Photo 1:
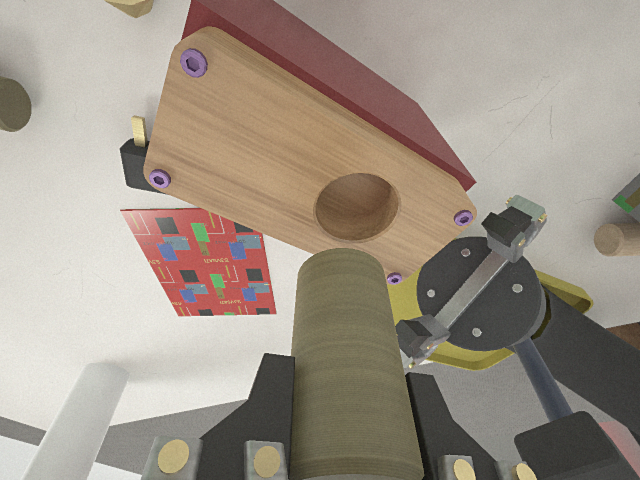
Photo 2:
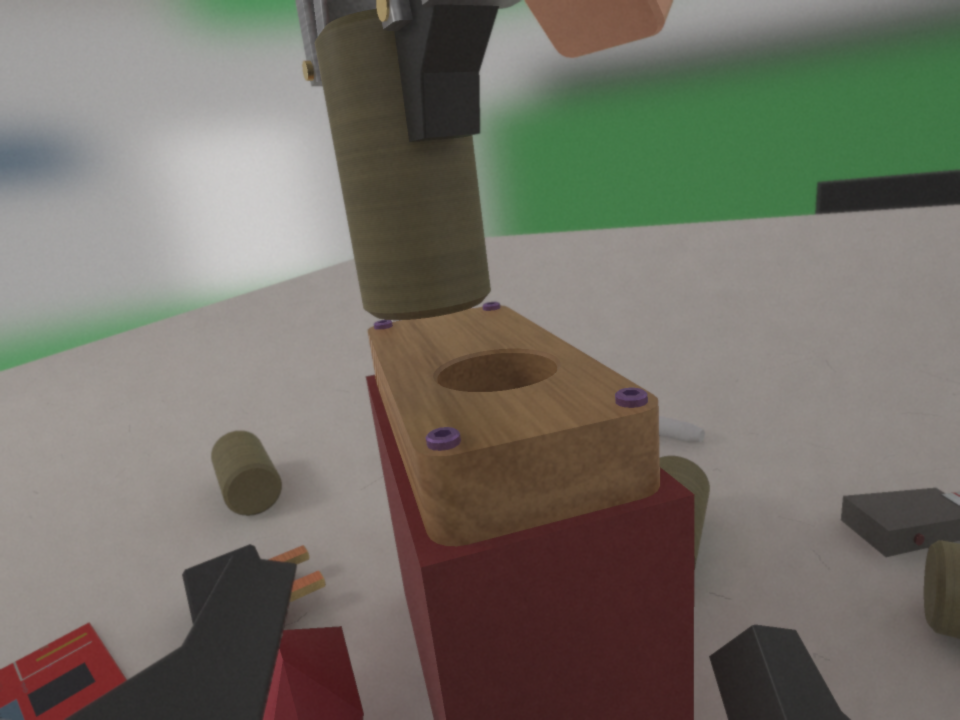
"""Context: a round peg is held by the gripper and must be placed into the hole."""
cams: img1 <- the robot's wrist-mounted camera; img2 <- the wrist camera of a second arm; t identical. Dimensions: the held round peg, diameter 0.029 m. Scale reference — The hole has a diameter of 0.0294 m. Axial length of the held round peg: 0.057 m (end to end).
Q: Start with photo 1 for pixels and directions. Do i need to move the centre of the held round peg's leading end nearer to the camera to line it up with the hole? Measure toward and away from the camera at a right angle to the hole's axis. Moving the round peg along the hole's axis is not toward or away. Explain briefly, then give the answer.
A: Photo 1: tip at (340, 275), hole at (356, 211)
Photo 2: tip at (428, 306), hole at (496, 368)
Let g be the gap along the axis, d the offset away from photo 1's camera, and s the offset to the right in photo 1
s ≈ -8.4 mm
In photo 1 it looks 20.1 mm out along the axis: 0.61 g + 0.79 d + 0.05 s = 20.1
In photo 2 it looks 15.5 mm out along the axis: 0.95 g - 0.27 d - 0.19 s = 15.5
Solving: g = 18.1 mm, d = 12.0 mm
=> Yes
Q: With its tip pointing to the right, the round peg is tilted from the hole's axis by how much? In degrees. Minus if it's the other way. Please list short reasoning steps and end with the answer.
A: Tip at (340, 275)
50 mm back along its center line: (350, 448)
If it were straight, that would be at (356, 448)
The difference has a component of 5.9 px to the left
At about 4.62 px/mm, that's 5.9 / 4.62 = 1.3 mm
Its rear end leans asin(1.3 / 50) = 1° that way, so its tip points to the right
=> +1
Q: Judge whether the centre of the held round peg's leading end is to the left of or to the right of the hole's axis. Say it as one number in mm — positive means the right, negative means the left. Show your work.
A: Tip at (340, 275), hole at (356, 211)
Gap along the axis ≈ 18.1 mm
Pushed straight in, it lands at (337, 239)
Its miss has a component of 23.0 px to the left
Scale that way ≈ 2.74 px/mm
Offset = 23.0 / 2.74 = 8.4 mm
=> -8.4
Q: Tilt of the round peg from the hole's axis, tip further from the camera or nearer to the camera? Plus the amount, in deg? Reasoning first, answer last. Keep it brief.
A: If it were straight, the round peg would be seen about 49° from end-on
It's seen about 48° from end-on
Its rear end leans 49 - 48 = 1° nearer to the camera, so its tip points further from the camera
=> Further, 1°
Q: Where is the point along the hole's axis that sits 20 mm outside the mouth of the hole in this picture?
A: (363, 250)
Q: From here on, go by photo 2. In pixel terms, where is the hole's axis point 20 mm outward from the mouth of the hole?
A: (487, 287)
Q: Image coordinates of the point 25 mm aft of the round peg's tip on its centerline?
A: (411, 192)
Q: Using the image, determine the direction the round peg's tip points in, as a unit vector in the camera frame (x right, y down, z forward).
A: [0.12, 0.95, 0.28]
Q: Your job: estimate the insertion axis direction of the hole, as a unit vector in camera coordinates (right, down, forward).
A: [0.11, 0.95, 0.31]
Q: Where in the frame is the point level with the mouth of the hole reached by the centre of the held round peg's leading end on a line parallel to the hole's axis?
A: (439, 381)
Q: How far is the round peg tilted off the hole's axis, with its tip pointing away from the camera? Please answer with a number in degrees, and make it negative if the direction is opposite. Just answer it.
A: -1
